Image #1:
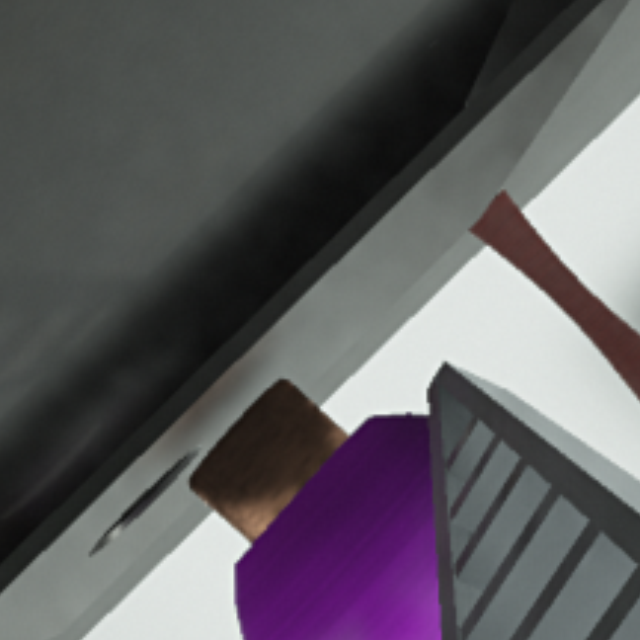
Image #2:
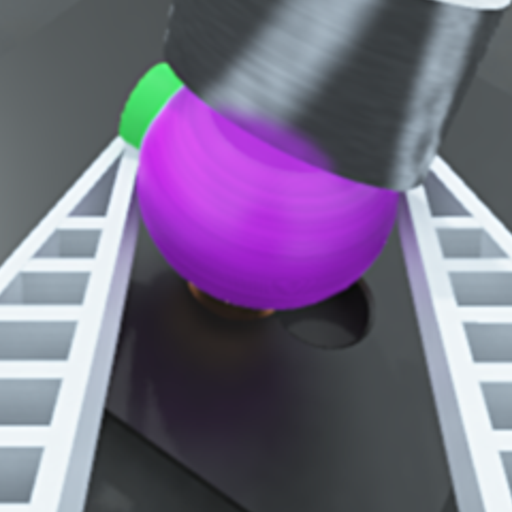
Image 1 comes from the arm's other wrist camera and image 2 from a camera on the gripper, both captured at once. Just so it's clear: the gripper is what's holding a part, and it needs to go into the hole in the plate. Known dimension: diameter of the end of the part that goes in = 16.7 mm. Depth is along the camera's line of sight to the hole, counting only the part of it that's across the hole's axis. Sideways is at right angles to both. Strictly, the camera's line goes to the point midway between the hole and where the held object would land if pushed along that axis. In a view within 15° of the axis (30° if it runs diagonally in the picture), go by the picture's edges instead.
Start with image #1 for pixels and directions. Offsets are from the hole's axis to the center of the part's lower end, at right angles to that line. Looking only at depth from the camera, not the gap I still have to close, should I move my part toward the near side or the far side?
Toward the far side.
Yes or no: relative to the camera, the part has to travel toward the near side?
No
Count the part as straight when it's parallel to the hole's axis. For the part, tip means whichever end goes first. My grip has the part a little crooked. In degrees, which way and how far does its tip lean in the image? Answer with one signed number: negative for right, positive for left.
3°
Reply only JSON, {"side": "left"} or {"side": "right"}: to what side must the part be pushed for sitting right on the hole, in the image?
{"side": "left"}
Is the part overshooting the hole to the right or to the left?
right
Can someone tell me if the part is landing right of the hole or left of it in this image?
It's landing right of it.
